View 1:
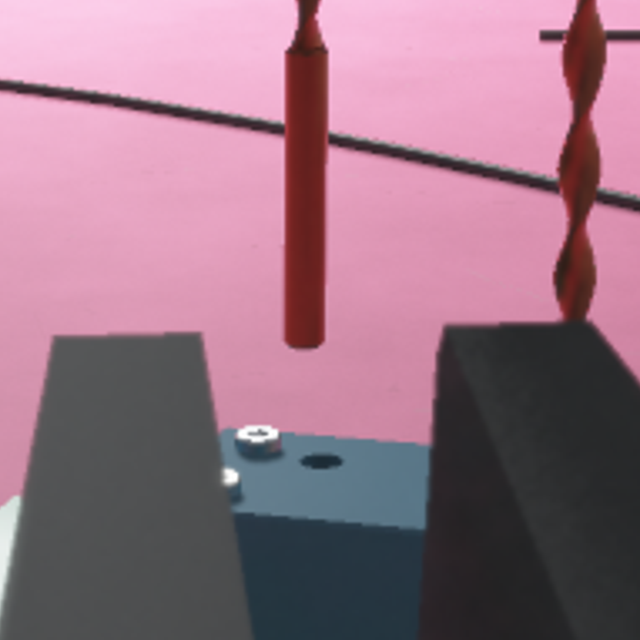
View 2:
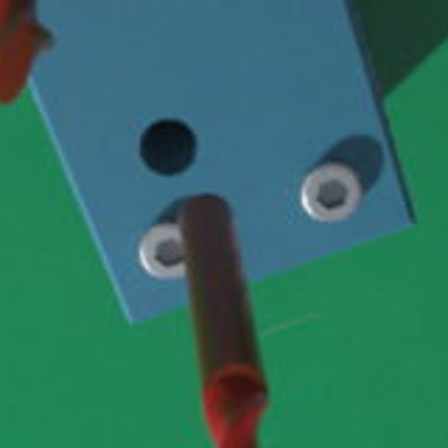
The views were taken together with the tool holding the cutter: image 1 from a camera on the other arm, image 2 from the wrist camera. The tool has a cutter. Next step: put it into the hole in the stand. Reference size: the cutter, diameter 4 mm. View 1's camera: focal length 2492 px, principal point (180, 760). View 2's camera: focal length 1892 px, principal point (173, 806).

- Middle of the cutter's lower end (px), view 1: (304, 344)
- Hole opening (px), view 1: (321, 461)
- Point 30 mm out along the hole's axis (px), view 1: (320, 158)
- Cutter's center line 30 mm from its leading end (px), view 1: (307, 29)
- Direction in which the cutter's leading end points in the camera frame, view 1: [0.02, 0.88, 0.48]
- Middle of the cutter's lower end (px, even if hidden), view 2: (206, 218)
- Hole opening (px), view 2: (168, 147)
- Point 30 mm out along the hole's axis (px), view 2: (176, 328)
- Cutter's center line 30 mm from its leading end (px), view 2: (237, 409)
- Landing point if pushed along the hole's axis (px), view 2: (200, 149)
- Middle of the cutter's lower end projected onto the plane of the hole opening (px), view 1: (305, 467)
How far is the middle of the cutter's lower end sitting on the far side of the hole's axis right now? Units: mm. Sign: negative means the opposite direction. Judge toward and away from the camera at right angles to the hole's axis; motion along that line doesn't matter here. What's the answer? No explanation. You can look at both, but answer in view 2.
0.3
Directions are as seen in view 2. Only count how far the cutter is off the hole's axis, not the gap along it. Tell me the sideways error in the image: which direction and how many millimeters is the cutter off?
Right, 2.5 mm
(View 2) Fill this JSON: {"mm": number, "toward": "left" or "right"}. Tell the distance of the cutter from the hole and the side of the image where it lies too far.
{"mm": 2.5, "toward": "right"}
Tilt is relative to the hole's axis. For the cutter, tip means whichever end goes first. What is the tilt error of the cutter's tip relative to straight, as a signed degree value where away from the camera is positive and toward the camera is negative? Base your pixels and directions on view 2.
+2°
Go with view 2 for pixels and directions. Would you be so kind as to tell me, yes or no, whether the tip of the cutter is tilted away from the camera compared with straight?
Yes
